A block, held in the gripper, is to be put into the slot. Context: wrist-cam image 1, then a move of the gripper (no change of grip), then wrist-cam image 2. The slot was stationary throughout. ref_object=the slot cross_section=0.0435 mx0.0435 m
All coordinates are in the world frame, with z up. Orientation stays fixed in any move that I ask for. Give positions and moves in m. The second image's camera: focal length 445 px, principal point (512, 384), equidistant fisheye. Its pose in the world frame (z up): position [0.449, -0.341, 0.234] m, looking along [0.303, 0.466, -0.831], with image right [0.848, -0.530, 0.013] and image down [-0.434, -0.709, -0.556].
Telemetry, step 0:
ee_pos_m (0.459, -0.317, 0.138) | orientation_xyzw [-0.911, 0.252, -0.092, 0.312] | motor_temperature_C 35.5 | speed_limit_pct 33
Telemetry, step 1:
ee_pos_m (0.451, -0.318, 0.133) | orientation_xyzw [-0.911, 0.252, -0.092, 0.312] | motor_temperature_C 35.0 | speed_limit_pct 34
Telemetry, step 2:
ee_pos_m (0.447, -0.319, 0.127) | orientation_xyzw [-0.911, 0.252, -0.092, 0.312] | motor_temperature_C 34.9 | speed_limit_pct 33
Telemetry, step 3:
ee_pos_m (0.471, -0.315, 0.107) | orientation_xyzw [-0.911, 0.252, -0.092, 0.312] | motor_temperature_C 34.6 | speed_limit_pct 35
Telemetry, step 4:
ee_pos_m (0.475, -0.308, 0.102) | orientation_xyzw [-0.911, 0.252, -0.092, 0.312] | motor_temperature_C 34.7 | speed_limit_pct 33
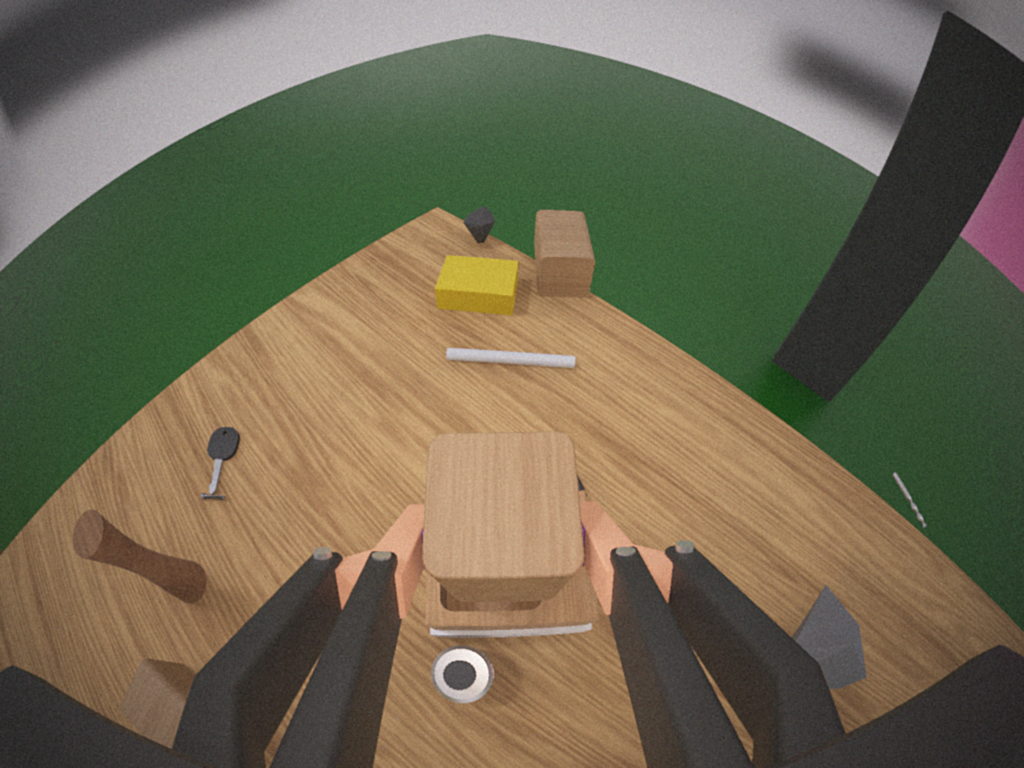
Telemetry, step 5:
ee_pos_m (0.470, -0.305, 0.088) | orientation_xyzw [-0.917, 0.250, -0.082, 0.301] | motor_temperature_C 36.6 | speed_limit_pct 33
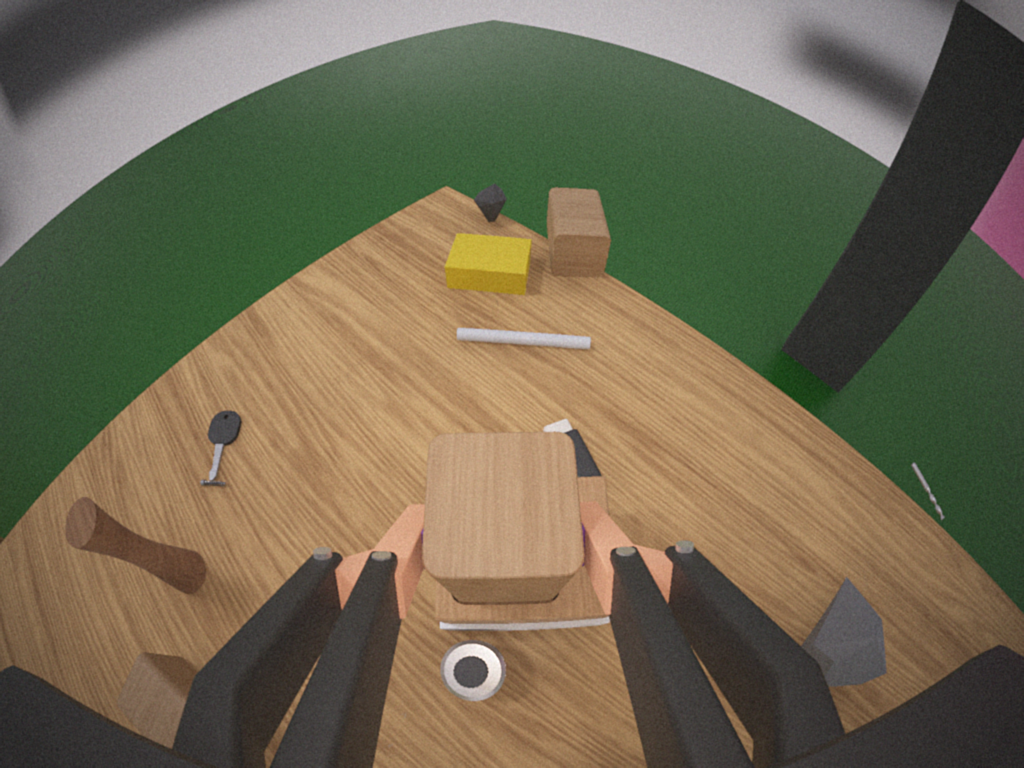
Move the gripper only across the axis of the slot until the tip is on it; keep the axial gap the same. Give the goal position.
(0.470, -0.305, 0.088)
